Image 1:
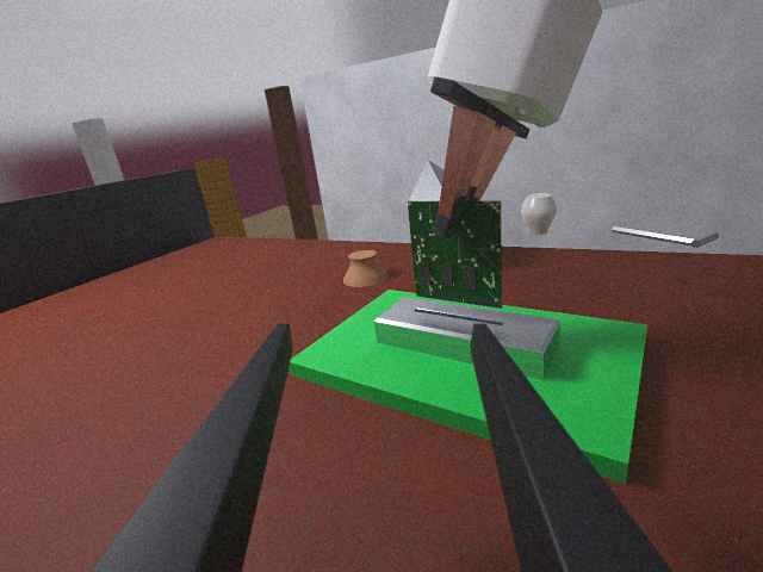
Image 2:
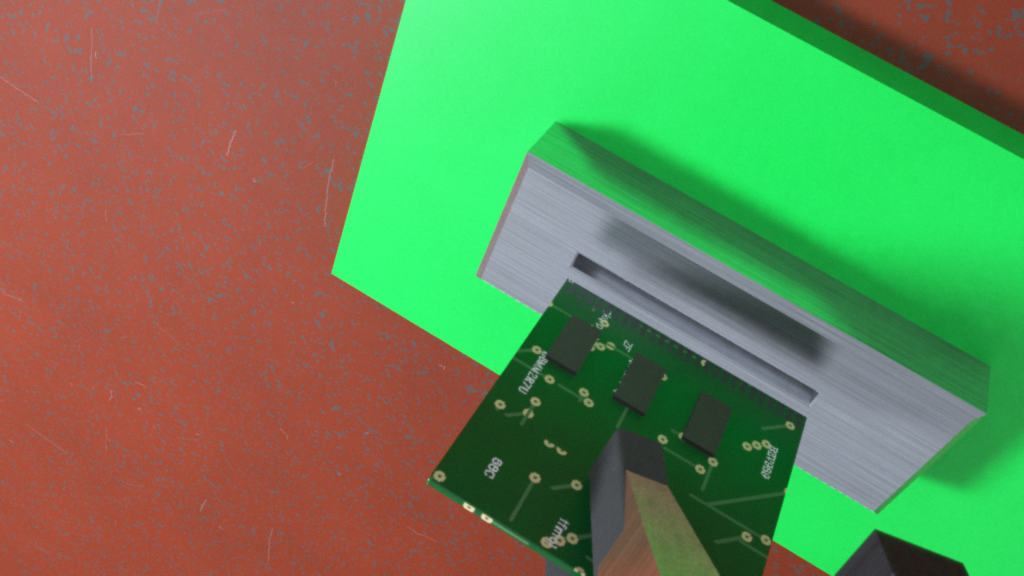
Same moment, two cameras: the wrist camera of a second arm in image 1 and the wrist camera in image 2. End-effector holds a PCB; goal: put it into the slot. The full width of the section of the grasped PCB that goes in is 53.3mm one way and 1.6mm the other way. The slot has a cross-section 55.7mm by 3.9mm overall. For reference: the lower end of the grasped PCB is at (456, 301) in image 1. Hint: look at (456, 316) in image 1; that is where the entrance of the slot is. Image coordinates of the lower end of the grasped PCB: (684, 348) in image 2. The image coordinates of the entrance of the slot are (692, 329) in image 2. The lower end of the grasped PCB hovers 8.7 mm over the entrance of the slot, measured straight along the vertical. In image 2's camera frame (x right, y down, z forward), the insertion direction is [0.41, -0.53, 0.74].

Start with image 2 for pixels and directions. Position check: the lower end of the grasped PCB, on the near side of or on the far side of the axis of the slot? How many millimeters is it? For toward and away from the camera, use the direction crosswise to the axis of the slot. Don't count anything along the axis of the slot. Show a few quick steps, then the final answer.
Image 2: leading end at (684, 348), slot at (692, 329)
Image 1: leading end at (456, 301), slot at (456, 316)
Let g be the gap along the axis, d the offset away from image 2's camera, and s the offset to the right in image 2
s ≈ 0.2 mm
In image 2 it looks 4.2 mm out along the axis: 0.63 g + 0.78 d = 4.2
In image 1 it looks 8.4 mm out along the axis: 0.89 g - 0.43 d - 0.15 s = 8.4
Solving: g = 8.7 mm, d = -1.6 mm
Answer: Near side, 1.6 mm

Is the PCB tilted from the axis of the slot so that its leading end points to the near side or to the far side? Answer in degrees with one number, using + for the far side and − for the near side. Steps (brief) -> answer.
If it were straight, the PCB would be seen about 40° from end-on
It's seen about 40° from end-on
Its tail end leans 40 - 40 = 0°
Answer: 0

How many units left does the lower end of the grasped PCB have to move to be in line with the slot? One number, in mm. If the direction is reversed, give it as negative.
0.2
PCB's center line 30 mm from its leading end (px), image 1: (454, 252)
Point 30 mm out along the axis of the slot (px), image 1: (453, 268)
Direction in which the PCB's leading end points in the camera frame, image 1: [0.12, 0.92, 0.37]
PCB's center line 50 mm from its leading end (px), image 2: (597, 532)
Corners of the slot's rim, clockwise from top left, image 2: (578, 254), (819, 394), (808, 405), (571, 267)
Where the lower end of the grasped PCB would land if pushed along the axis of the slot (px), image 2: (696, 323)
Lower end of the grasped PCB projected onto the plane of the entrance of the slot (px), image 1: (457, 314)
